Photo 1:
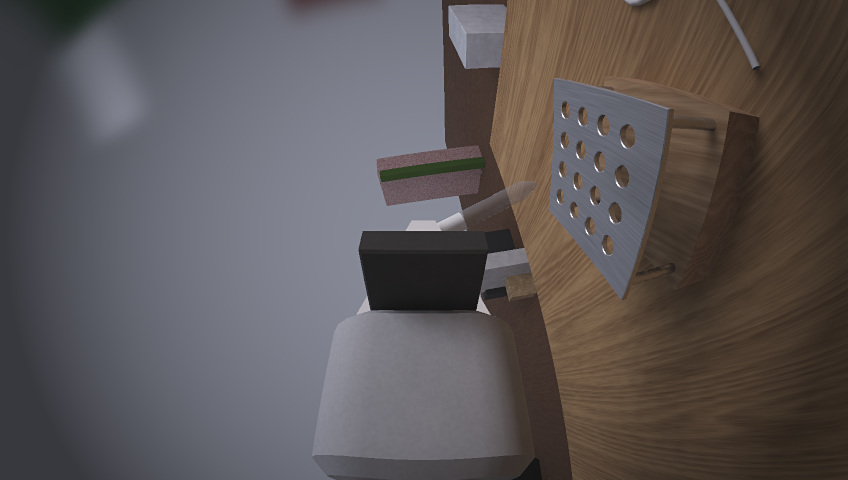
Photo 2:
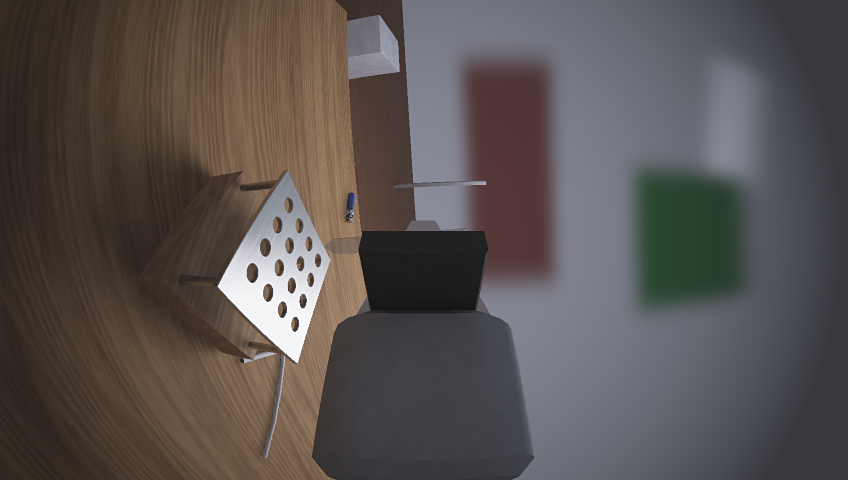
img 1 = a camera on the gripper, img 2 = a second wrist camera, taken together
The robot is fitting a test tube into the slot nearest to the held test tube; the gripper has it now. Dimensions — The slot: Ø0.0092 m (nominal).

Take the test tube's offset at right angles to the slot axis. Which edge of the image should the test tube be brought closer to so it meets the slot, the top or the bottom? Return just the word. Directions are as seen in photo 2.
top
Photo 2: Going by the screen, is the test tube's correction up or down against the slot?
The correction is up on the screen.
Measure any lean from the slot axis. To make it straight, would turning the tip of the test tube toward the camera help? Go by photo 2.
Yes
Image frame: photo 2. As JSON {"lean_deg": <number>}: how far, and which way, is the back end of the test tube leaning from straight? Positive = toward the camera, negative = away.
{"lean_deg": 18}
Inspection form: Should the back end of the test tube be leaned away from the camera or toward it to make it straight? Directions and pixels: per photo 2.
The back end should be leaned 18° away from the camera.
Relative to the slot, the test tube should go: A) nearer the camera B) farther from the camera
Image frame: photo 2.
A
